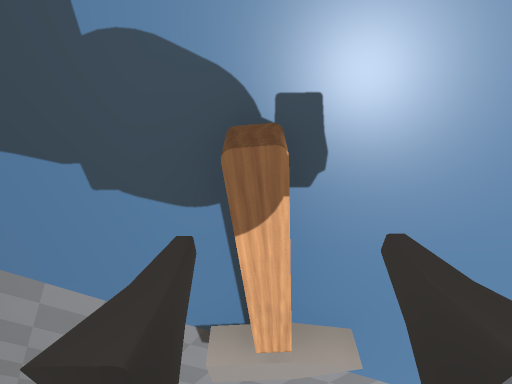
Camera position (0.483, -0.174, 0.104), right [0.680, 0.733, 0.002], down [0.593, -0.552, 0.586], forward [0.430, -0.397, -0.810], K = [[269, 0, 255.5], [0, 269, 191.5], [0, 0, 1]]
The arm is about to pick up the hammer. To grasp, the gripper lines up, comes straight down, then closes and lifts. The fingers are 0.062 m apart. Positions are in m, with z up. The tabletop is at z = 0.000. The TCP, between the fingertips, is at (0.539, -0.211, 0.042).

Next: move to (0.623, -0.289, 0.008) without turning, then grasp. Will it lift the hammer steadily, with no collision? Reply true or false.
true

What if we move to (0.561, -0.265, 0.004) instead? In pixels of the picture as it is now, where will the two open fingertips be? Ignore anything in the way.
(174, 259) and (285, 258)

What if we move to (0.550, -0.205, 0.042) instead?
(231, 254) and (414, 252)

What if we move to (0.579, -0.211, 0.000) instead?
(269, 223) and (389, 222)
